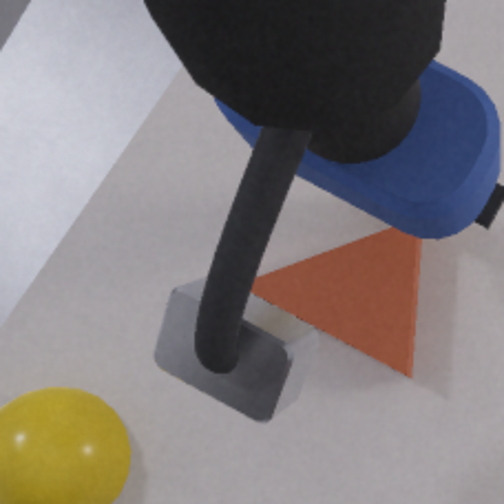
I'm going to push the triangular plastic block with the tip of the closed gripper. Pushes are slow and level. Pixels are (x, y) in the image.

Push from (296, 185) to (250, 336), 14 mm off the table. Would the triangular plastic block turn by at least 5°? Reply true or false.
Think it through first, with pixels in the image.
In the image, it goes mostly down.
The center of mass is at (358, 295).
The push's line passes left of the center of mass.
Pushing down, left of the center of mass, turns it counterclockwise.
Answer: true
